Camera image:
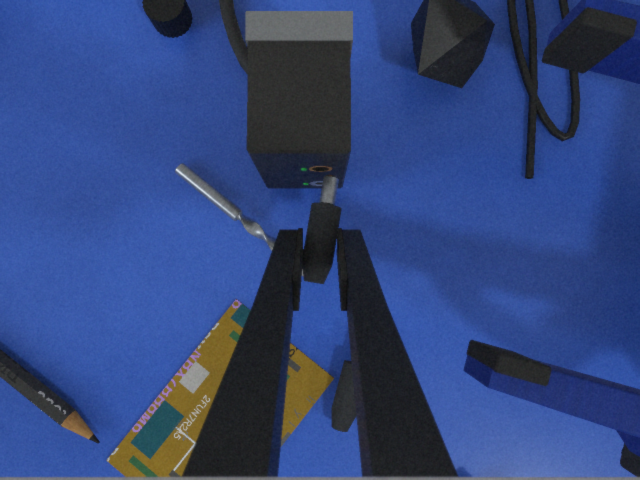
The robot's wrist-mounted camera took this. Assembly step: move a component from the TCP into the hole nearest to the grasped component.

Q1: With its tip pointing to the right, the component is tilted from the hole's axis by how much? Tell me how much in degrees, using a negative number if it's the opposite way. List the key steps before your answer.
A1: Tip at [331, 176]
30 mm back along its center line: [317, 259]
If it were straight, that would be at [331, 260]
The difference has a component of 14.1 px to the left
At about 2.87 px/mm, that's 14.1 / 2.87 = 4.9 mm
Its back end leans asin(4.9 / 30) = 9° that way, so its tip points to the right
So: +9

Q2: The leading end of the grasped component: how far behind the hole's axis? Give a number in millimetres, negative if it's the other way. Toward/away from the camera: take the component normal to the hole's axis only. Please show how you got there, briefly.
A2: Tip at [331, 176], hole at [320, 168]
Gap along the axis ≈ 2.2 mm
Pushed straight in, it lands at [331, 170]
Its miss has a component of 1.2 px away from the viewer
Scale that way ≈ 0.68 px/mm
Offset = 1.2 / 0.68 = 1.8 mm
So: +1.8
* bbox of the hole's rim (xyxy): [312, 166, 329, 170]
